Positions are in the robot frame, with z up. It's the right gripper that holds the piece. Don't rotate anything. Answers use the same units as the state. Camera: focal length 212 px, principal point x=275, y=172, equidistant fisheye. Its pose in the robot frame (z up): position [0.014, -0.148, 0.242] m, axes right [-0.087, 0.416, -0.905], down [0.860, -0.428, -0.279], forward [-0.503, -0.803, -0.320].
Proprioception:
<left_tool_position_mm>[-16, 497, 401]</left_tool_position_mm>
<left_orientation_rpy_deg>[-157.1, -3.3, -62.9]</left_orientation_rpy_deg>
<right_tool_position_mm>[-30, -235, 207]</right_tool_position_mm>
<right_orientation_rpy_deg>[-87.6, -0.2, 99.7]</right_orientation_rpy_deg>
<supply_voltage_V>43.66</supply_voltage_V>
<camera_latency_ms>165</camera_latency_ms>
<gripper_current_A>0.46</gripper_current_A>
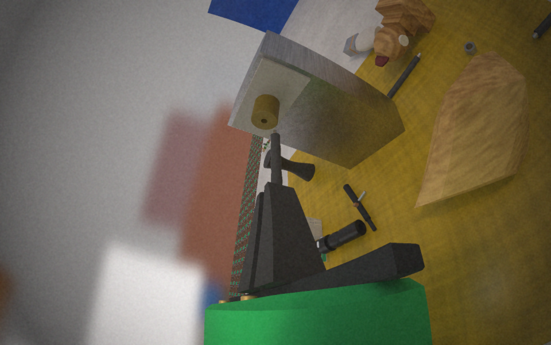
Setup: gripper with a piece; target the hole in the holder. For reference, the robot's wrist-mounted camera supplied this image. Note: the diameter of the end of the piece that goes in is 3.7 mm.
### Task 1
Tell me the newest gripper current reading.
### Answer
0.46 A
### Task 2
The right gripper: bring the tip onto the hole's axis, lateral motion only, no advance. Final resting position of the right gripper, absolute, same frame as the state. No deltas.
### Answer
[-30, -236, 215]
